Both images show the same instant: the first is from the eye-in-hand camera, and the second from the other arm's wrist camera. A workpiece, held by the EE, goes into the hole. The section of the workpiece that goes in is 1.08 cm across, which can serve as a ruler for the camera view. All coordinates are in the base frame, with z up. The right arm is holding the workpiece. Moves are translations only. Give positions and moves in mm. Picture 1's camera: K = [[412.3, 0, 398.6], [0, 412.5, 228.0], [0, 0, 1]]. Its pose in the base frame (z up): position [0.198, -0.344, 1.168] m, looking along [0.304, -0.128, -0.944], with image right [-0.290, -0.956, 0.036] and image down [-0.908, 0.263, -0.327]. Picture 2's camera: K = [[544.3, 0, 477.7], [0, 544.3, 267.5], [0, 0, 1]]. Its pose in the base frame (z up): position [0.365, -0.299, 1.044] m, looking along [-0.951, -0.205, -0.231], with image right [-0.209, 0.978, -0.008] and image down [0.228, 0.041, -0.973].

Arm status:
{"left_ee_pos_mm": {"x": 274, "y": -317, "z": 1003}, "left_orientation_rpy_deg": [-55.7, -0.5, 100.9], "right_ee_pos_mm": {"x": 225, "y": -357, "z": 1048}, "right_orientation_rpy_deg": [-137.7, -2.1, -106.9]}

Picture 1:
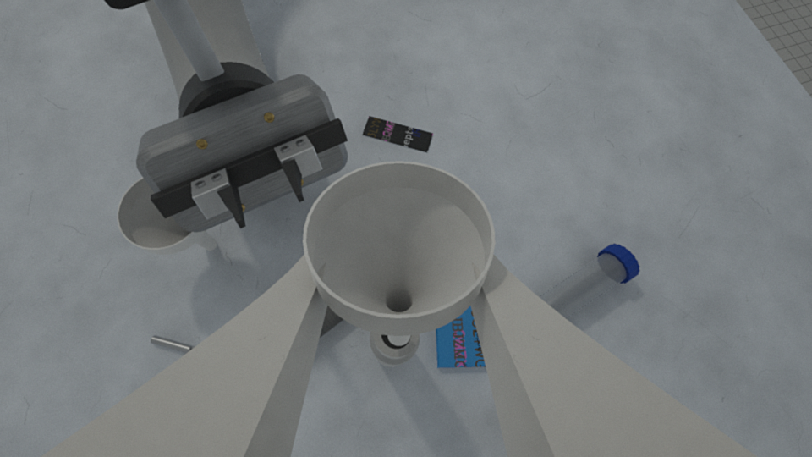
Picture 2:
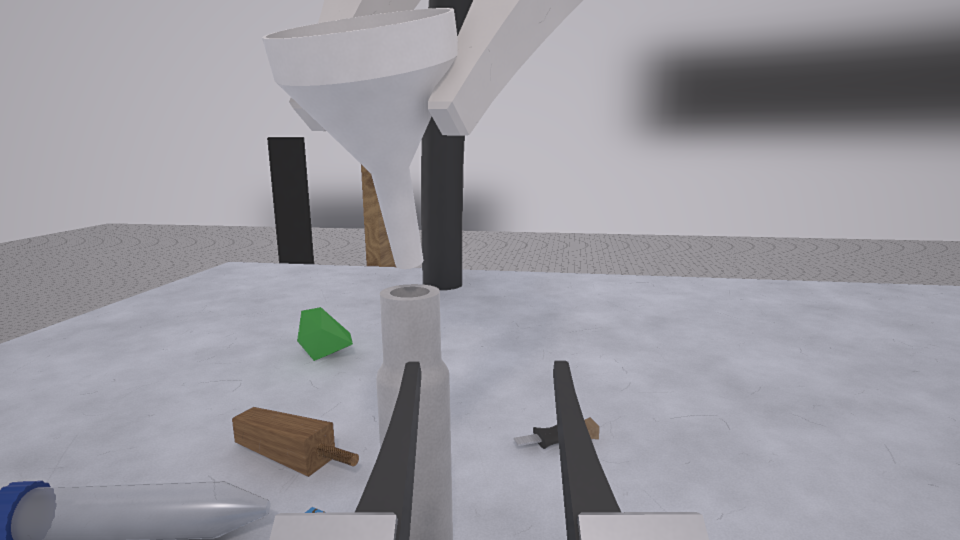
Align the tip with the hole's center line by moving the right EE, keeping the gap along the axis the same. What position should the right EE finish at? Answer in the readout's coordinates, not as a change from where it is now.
{"x": 226, "y": -357, "z": 1048}
